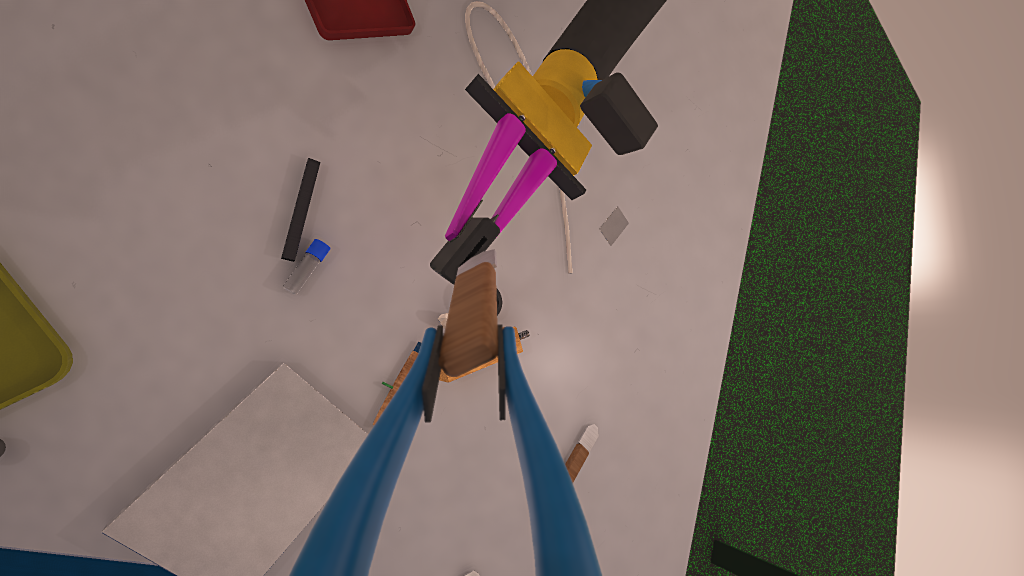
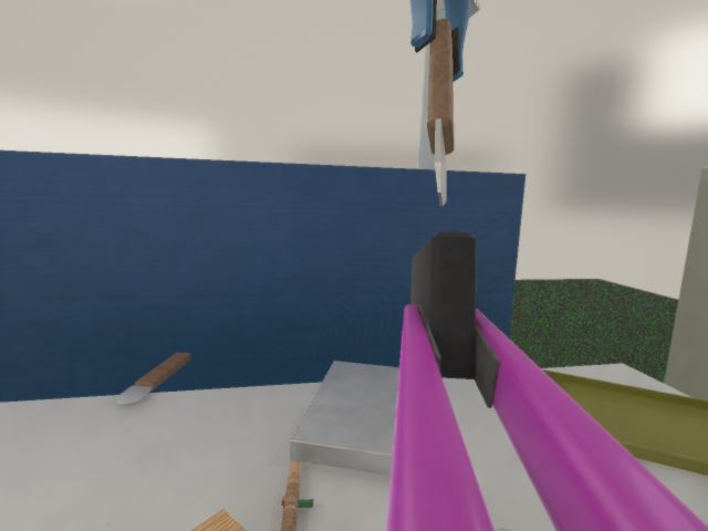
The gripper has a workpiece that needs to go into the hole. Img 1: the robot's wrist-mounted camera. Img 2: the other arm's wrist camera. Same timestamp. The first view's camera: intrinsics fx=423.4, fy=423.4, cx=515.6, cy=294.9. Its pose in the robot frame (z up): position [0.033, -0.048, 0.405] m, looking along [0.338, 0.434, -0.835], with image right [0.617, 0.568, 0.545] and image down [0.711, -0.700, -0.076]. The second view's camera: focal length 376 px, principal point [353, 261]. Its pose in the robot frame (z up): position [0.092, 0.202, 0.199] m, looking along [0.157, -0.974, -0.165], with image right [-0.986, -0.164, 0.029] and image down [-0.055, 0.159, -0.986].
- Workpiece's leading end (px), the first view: [477, 255]
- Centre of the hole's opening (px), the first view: [473, 252]
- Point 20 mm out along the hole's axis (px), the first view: [483, 255]
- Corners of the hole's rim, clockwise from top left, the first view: [484, 235], [487, 239], [463, 269], [459, 265]
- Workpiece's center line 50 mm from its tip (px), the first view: [474, 290]
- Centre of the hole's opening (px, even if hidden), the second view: [436, 245]
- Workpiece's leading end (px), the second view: [440, 199]
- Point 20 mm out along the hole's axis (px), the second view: [437, 191]
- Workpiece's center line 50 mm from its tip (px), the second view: [441, 110]
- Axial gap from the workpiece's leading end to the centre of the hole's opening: 17.8 mm
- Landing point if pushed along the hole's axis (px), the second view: [439, 246]
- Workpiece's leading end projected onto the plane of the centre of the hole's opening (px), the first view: [469, 253]
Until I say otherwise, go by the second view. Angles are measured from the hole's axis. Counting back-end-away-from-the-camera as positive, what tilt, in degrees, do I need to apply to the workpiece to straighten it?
-21 degrees
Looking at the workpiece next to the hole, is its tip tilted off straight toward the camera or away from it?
Its tip is tilted off toward the camera.
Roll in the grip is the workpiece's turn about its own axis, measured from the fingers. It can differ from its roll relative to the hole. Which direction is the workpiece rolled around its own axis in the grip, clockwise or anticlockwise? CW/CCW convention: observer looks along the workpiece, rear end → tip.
Anticlockwise
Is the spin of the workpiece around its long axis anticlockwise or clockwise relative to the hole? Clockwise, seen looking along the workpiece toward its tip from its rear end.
Clockwise
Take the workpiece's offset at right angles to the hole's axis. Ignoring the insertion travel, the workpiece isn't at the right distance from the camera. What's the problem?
It's too far from the camera.
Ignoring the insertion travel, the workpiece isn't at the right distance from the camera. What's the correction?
Bring it closer to the camera.
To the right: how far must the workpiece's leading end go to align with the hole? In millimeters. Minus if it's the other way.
-1.2
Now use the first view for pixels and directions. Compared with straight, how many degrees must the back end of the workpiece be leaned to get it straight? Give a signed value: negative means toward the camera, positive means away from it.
+12°
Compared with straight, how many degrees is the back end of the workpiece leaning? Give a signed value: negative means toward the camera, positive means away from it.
-12°
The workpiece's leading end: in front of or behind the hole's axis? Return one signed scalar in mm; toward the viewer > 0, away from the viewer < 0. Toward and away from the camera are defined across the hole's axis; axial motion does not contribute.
2.2
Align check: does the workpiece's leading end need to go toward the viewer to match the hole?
No
